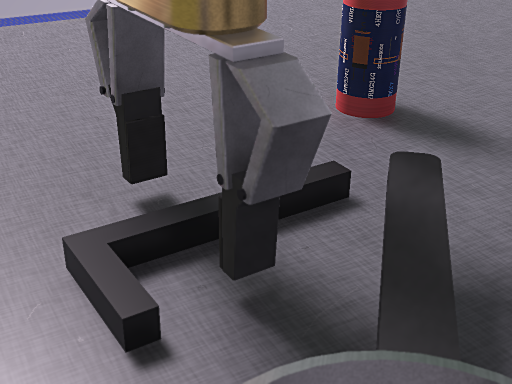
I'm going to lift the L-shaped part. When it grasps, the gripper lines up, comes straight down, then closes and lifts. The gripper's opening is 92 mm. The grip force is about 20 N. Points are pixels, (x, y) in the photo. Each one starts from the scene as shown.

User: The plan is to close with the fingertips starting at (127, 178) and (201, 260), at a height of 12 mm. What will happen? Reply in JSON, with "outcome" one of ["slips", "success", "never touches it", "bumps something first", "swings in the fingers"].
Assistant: {"outcome": "success"}

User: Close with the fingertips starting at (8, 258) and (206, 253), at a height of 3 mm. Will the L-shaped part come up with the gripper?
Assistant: Yes

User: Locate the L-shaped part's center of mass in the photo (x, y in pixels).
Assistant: (197, 232)

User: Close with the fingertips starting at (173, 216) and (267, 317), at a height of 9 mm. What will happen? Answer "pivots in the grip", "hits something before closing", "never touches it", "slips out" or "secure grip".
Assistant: secure grip

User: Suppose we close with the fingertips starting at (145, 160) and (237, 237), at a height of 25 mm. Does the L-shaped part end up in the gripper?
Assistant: No.

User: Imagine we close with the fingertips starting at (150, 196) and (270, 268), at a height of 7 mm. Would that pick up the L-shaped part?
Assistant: Yes

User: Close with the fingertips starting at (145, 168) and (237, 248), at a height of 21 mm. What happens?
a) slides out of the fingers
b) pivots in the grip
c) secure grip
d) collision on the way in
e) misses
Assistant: e
